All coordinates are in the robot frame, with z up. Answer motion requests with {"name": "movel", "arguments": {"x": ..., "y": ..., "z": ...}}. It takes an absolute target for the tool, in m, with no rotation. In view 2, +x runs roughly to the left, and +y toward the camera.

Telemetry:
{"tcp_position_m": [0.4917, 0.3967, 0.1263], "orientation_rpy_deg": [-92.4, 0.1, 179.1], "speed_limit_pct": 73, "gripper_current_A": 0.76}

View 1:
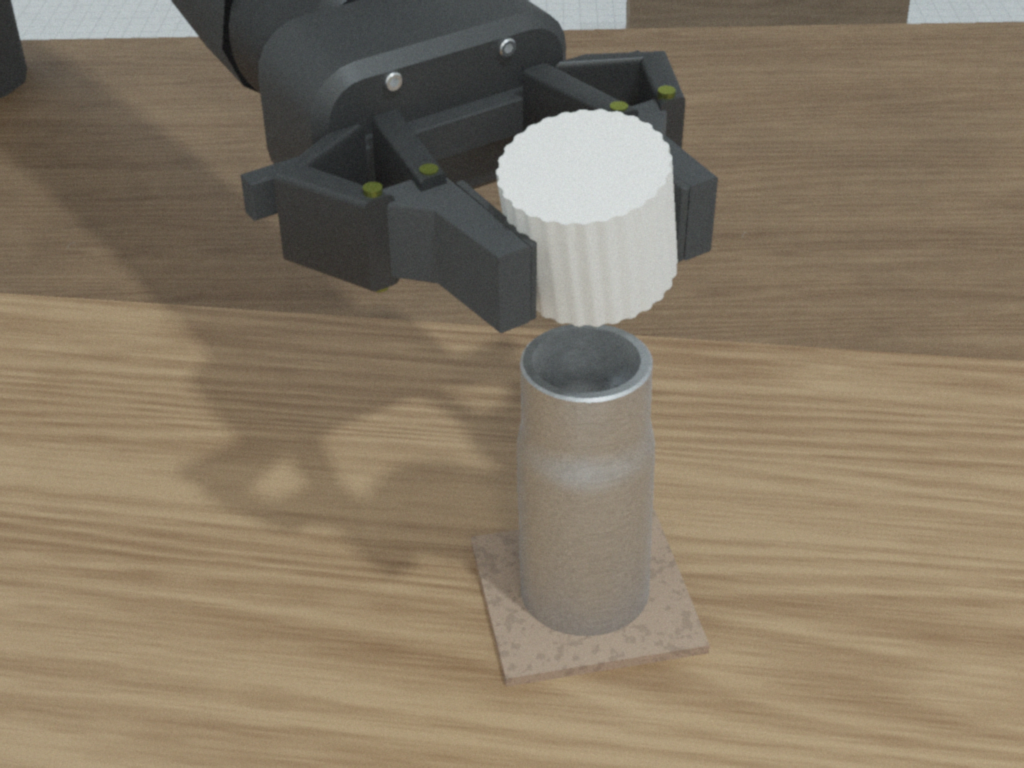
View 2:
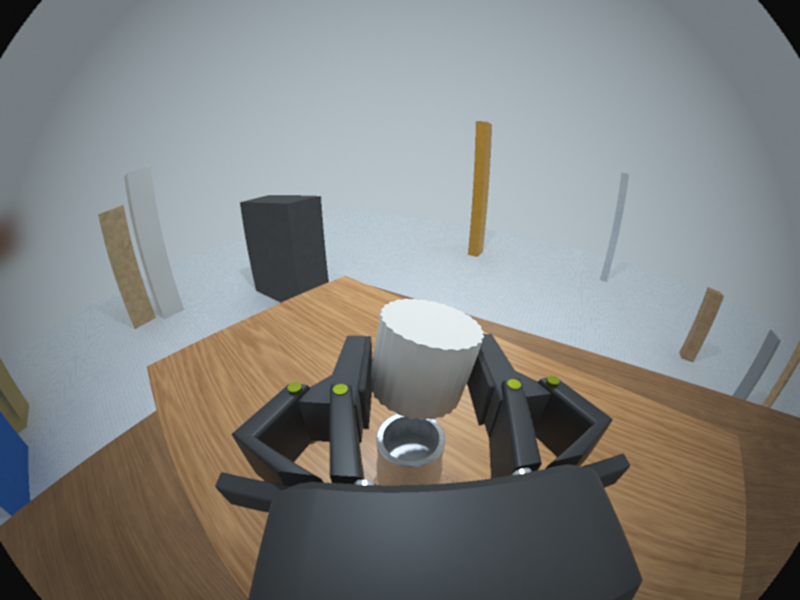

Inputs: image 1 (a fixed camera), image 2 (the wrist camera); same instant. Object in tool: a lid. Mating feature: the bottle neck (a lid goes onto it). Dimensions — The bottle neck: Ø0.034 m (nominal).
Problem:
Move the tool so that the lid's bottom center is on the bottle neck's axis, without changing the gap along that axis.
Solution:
{"name": "movel", "arguments": {"x": 0.4930, "y": 0.4016, "z": 0.1263}}

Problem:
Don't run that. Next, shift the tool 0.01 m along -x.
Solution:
{"name": "movel", "arguments": {"x": 0.4817, "y": 0.3967, "z": 0.1263}}
